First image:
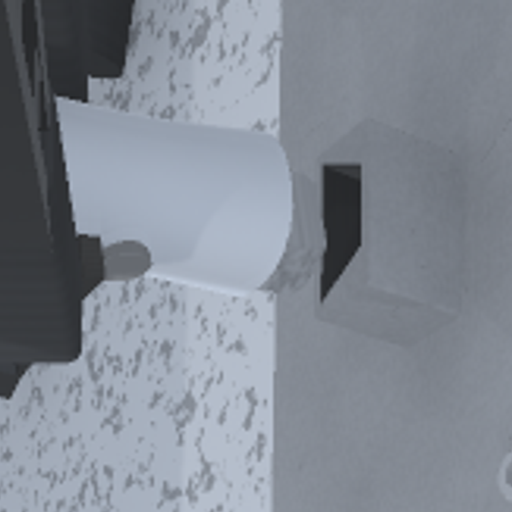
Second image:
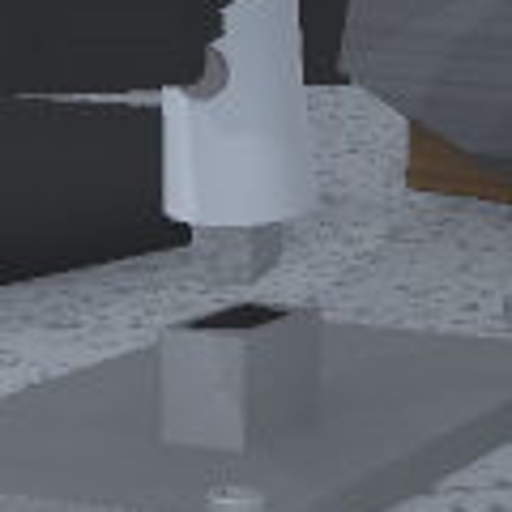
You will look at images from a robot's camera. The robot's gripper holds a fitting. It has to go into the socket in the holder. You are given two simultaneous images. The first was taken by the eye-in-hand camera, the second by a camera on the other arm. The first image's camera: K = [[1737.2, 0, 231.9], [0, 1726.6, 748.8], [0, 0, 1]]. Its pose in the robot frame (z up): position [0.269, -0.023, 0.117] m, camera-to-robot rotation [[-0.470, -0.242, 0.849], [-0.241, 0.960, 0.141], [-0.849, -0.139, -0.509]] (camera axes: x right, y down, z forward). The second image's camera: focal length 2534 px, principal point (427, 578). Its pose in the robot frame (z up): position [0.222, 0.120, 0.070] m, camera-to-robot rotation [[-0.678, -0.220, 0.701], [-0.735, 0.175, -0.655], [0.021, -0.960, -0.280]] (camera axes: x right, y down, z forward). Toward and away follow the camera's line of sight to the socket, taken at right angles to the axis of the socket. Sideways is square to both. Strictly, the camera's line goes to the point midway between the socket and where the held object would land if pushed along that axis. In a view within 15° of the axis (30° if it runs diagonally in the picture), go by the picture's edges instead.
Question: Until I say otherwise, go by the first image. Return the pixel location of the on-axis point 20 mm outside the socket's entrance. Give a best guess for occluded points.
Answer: (184, 162)

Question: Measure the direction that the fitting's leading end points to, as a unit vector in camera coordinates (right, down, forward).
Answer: [0.84, -0.02, 0.54]

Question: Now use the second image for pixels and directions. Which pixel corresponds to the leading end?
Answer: (246, 273)

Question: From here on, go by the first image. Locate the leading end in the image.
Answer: (310, 225)

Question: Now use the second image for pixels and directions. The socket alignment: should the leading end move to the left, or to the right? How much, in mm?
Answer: 0.4 mm left

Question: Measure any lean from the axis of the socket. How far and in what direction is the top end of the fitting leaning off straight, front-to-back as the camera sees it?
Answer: 8° toward the camera

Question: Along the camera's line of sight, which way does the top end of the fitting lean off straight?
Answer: Toward the camera

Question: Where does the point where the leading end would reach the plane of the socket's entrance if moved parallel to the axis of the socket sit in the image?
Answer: (246, 324)

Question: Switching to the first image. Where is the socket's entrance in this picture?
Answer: (341, 219)

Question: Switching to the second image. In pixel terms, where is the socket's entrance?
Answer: (242, 317)

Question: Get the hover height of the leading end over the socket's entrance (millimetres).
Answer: 5.7

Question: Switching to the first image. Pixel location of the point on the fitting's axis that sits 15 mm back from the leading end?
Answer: (190, 204)

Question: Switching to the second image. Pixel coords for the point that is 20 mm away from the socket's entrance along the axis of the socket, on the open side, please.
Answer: (242, 136)

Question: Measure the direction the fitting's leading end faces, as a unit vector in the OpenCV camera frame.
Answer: [0.04, 0.91, 0.42]

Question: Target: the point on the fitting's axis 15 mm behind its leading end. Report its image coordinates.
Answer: (236, 139)

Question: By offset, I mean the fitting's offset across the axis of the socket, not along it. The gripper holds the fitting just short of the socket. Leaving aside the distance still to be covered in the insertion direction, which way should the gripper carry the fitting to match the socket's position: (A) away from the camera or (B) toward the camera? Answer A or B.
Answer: A

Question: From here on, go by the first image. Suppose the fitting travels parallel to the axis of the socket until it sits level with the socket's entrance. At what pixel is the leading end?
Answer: (353, 240)
